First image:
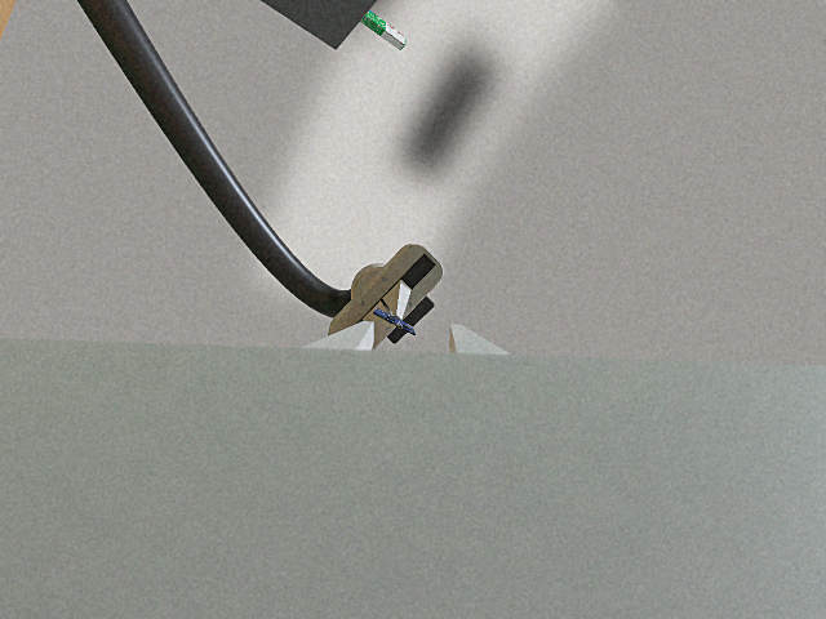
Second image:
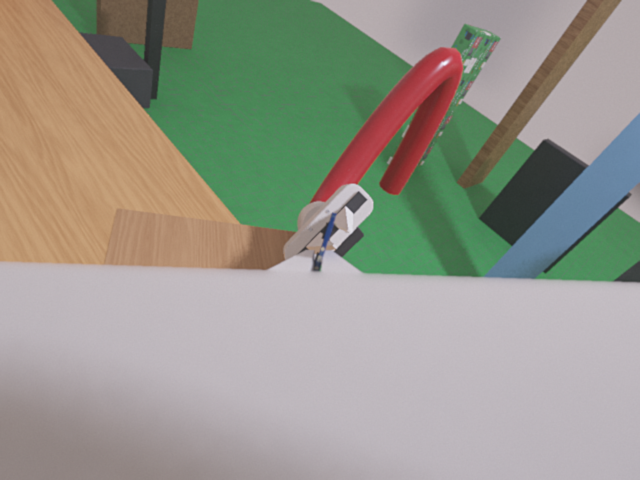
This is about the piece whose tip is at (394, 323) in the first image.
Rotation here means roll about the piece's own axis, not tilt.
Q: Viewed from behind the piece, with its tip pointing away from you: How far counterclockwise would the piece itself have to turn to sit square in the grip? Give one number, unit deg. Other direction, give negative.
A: 16
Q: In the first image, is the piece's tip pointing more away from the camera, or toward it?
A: Toward
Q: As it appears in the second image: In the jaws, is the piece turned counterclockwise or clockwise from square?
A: Clockwise
